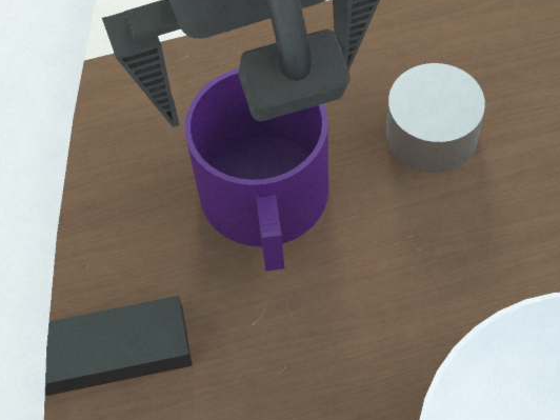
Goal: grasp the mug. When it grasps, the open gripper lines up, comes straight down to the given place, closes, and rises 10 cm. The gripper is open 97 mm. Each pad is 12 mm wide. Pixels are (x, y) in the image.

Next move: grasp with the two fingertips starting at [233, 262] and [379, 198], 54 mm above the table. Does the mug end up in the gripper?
Yes
